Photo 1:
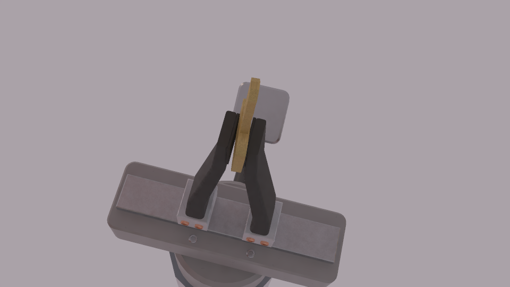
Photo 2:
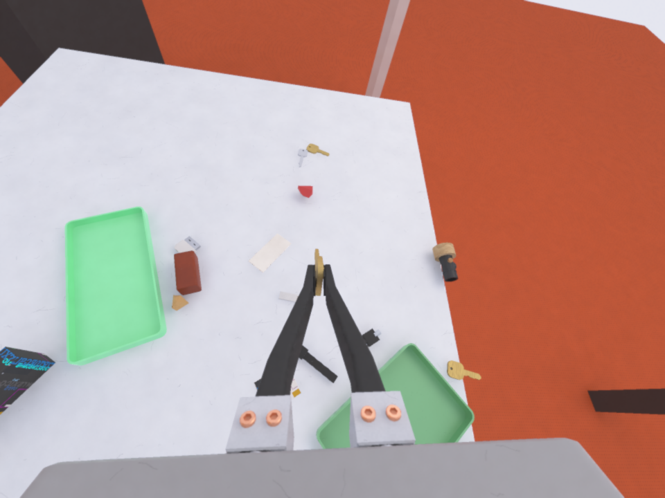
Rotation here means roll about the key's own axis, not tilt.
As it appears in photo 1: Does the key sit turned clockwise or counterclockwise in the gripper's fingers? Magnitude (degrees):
Counterclockwise, 6°

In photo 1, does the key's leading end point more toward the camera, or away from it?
Toward

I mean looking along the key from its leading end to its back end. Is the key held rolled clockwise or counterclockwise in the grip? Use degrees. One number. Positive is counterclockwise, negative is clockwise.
6
